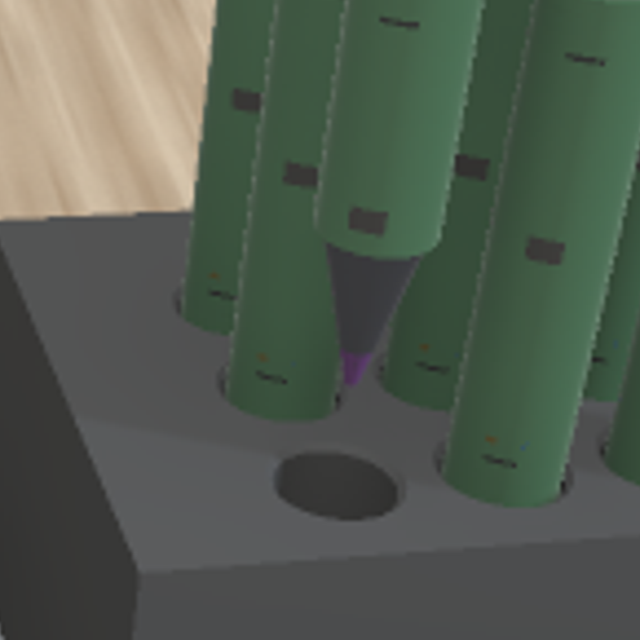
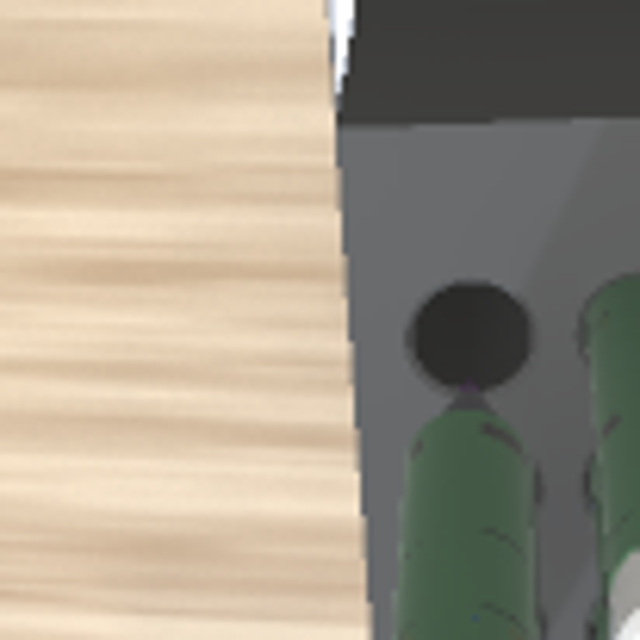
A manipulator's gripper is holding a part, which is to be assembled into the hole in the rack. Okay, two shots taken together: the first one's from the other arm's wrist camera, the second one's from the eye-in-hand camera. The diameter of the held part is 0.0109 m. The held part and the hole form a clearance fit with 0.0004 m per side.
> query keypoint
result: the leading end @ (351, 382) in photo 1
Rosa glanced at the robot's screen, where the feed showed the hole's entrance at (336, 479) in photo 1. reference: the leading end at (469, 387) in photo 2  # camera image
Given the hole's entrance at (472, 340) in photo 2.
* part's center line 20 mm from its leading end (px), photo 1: (383, 185)
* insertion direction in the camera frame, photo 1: [-0.03, 0.85, 0.52]
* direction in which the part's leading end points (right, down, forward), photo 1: [-0.02, 0.85, 0.52]
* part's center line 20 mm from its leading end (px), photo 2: (467, 488)
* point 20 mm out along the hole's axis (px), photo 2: (471, 433)
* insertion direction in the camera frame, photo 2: [0.00, -0.41, 0.91]
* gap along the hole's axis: 10.9 mm
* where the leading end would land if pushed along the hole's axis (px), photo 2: (469, 338)
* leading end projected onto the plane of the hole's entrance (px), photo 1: (334, 481)
